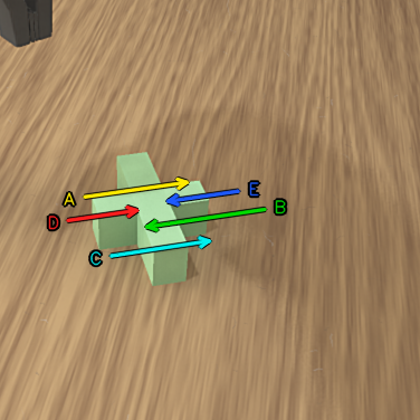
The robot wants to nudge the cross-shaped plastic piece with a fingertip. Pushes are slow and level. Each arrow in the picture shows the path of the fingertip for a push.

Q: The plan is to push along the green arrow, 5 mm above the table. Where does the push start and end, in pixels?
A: From [264, 209] to [147, 226]

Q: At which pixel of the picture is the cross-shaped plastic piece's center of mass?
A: [149, 215]

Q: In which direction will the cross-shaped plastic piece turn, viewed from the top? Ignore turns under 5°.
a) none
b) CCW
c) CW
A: a
